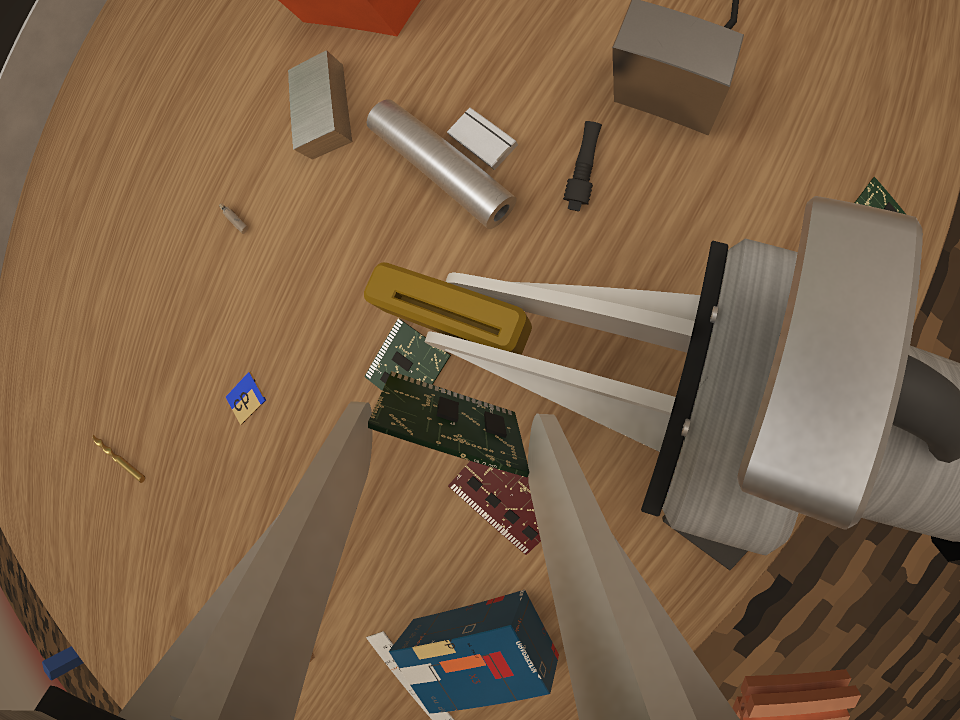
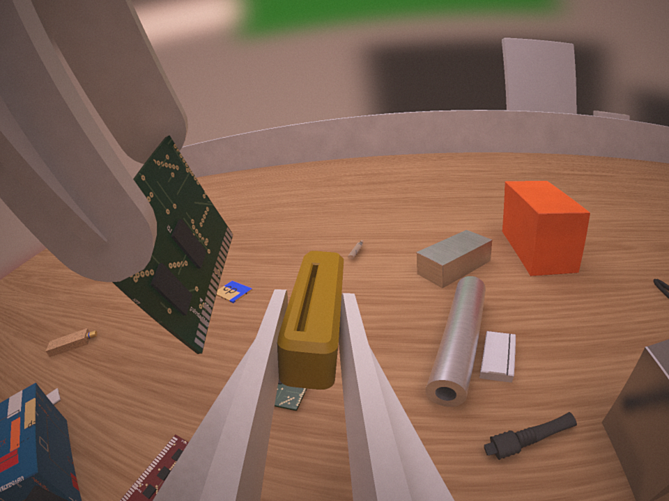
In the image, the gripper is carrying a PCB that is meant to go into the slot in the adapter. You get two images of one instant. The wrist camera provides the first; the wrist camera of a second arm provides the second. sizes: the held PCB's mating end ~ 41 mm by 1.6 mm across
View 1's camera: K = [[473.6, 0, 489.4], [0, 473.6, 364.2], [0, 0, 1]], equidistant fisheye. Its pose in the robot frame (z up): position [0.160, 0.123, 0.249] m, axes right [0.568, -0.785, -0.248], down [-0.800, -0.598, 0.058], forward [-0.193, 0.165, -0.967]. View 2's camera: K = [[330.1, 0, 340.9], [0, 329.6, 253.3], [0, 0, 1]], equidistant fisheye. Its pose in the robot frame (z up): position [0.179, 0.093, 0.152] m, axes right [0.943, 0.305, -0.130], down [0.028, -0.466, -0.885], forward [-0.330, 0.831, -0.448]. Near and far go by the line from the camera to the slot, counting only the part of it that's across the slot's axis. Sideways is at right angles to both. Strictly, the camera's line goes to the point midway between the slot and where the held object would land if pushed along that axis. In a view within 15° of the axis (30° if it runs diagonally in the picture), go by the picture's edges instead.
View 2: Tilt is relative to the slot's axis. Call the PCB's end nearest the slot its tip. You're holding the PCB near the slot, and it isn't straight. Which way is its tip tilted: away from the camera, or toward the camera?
away
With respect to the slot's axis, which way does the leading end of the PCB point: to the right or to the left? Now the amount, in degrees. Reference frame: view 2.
right, 24°
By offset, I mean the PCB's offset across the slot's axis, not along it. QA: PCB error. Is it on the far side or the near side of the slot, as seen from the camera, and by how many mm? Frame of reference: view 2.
Near side, 10.4 mm
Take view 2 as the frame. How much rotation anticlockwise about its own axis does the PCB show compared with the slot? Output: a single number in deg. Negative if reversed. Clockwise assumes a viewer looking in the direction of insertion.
0
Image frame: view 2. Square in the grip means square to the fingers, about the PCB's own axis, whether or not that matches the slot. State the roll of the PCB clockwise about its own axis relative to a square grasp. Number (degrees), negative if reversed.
+15
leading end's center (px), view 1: (453, 393)
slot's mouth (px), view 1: (444, 311)
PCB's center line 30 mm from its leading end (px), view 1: (450, 436)
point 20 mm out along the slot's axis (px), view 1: (423, 295)
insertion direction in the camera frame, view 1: [0.23, 0.15, 0.96]
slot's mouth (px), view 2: (309, 291)
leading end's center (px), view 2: (216, 287)
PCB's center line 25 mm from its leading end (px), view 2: (163, 224)
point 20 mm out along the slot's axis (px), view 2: (311, 233)
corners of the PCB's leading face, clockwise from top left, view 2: (229, 236), (233, 235), (202, 353), (197, 353)
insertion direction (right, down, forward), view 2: [-0.07, 0.91, 0.41]
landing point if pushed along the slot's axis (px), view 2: (219, 312)
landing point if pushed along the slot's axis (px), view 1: (460, 396)
